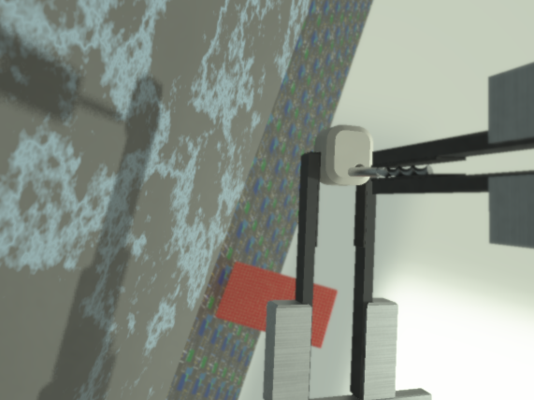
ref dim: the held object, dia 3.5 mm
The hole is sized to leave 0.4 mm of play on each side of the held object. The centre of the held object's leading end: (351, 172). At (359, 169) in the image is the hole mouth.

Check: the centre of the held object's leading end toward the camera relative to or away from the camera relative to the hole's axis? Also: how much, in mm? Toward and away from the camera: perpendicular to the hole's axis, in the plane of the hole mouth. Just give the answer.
5 mm toward
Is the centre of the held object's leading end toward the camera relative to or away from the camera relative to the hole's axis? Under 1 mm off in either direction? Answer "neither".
toward
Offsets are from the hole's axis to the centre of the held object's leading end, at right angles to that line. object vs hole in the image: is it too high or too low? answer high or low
low
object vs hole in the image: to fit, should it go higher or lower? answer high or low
high
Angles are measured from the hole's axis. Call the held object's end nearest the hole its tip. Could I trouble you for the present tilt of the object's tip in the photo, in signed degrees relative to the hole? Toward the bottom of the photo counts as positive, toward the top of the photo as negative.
-2°
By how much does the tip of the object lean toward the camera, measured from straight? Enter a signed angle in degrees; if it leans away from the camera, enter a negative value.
-3°
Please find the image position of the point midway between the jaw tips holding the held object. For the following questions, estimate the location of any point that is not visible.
(384, 173)
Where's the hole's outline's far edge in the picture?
(364, 168)
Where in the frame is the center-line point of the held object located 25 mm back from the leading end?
(379, 171)
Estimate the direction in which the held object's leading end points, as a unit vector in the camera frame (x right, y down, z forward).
[-0.33, -0.04, 0.94]
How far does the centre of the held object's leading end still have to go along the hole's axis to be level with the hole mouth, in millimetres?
4 mm
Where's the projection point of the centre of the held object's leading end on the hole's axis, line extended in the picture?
(364, 168)
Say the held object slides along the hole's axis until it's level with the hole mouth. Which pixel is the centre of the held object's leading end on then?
(347, 172)
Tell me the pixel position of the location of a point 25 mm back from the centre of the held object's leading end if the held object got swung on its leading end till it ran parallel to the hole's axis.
(382, 168)
